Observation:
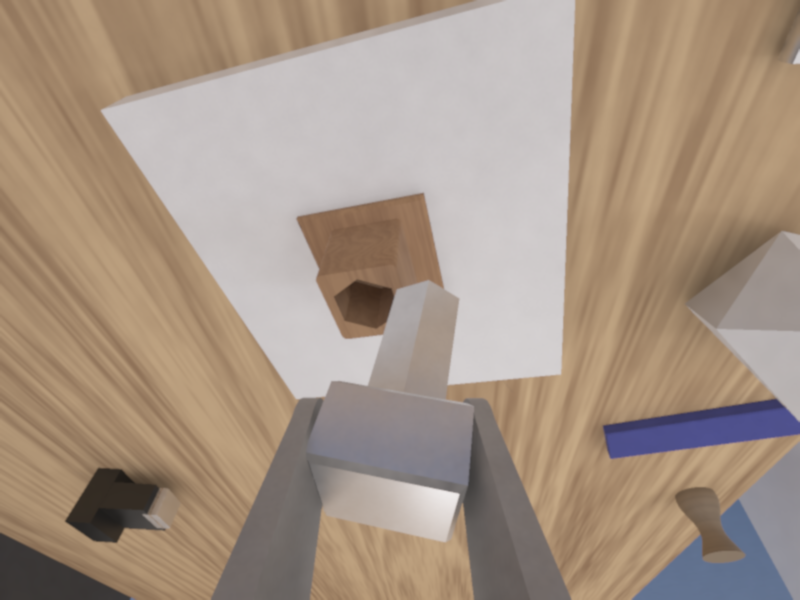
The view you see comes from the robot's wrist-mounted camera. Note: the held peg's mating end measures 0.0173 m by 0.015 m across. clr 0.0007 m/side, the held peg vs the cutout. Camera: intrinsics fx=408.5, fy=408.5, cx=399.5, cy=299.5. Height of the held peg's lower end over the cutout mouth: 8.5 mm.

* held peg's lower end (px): (426, 306)
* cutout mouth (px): (367, 305)
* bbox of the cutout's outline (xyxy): [335, 280, 398, 327]
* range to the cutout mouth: 11.3 cm
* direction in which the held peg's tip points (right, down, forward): [0.20, -0.68, 0.71]
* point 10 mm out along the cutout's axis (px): (362, 331)
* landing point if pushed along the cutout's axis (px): (427, 284)
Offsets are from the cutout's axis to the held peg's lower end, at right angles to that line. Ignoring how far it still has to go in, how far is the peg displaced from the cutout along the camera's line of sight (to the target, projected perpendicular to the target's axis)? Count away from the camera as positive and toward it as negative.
-9 mm
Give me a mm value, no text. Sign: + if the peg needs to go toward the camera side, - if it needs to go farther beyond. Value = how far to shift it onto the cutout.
-9
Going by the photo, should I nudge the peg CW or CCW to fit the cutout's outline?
Nudge it 14° CCW.
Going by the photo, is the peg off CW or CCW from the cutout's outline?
It's off 14° CW.
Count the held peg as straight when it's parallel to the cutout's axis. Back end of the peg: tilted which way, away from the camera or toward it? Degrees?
Away from the camera, 3°
